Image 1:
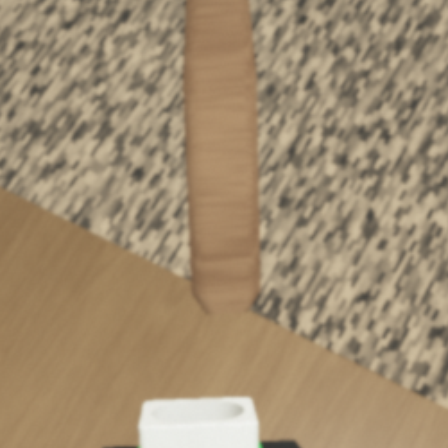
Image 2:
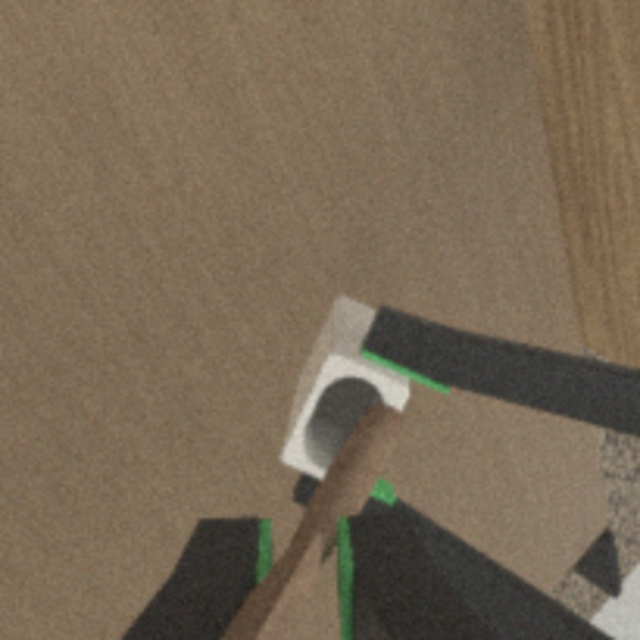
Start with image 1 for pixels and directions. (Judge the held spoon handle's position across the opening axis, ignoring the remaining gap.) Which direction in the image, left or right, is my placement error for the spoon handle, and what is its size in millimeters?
Right, 6.6 mm

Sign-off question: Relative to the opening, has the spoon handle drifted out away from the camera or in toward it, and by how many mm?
In toward the camera, 4.0 mm

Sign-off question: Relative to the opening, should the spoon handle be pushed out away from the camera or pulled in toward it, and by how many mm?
Out away from the camera, 4.0 mm

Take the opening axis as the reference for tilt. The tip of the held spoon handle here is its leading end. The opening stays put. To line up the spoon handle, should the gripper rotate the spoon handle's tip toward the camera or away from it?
Rotate the tip 8° away from the camera.
